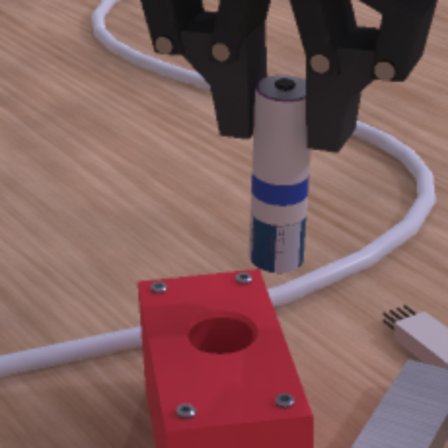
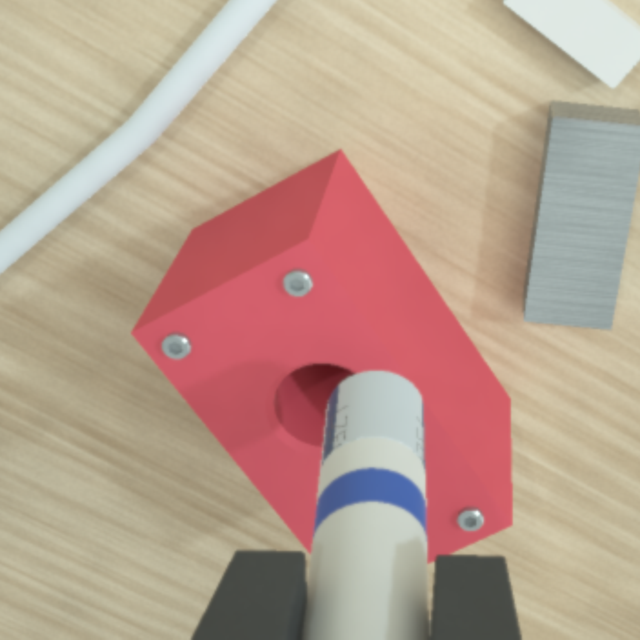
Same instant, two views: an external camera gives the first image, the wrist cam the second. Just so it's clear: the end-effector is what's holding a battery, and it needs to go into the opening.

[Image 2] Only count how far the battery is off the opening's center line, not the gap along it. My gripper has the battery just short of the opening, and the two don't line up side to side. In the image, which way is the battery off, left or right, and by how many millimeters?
Right, 8 mm
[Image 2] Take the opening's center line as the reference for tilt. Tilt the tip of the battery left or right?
Right
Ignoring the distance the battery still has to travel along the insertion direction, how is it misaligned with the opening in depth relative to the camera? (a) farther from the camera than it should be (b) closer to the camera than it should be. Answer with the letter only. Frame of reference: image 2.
b
